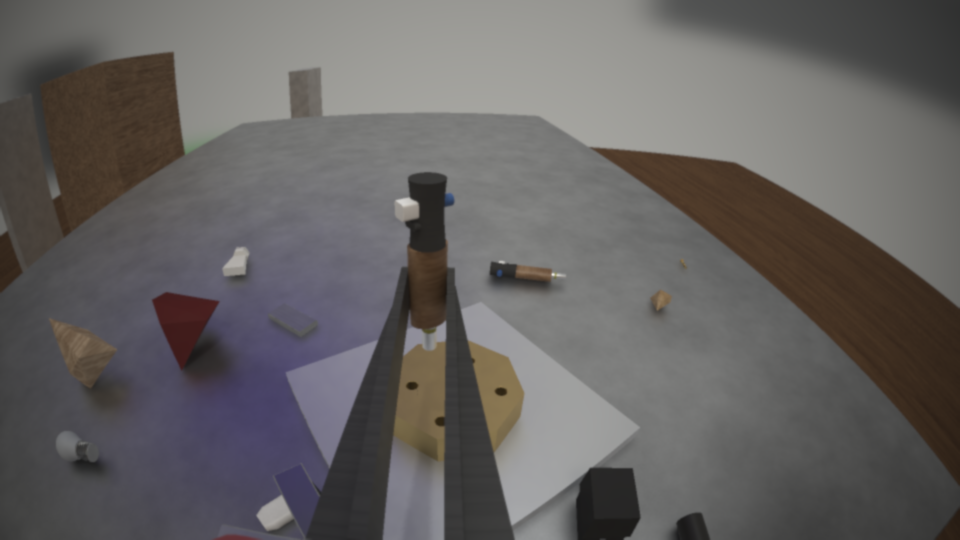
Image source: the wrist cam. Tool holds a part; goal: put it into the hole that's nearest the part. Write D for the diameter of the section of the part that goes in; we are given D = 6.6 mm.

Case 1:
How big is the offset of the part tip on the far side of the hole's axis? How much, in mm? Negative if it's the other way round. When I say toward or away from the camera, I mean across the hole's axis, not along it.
-7.8

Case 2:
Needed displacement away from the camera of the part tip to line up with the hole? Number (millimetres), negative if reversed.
7.8
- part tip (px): (429, 346)
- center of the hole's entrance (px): (441, 421)
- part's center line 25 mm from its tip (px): (428, 301)
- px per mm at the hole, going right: 1.7
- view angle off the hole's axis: 39.1°
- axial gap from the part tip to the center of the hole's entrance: 64.5 mm
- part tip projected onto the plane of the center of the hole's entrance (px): (432, 431)
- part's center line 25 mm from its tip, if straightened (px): (428, 301)
